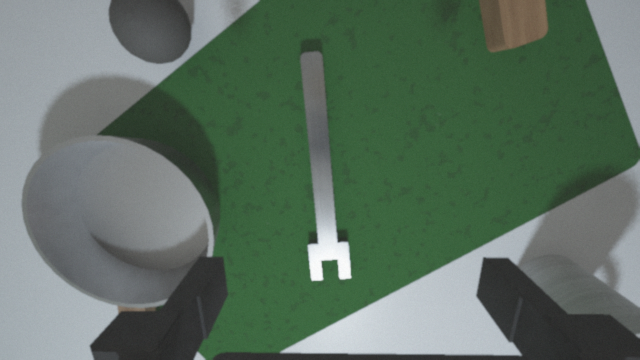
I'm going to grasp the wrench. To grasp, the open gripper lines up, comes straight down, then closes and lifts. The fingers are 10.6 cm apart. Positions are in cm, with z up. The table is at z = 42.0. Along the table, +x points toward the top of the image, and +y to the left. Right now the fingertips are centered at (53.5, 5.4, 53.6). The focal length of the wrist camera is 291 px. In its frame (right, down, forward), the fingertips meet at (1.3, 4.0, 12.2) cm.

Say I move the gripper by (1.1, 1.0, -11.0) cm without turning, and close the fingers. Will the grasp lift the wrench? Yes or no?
Yes
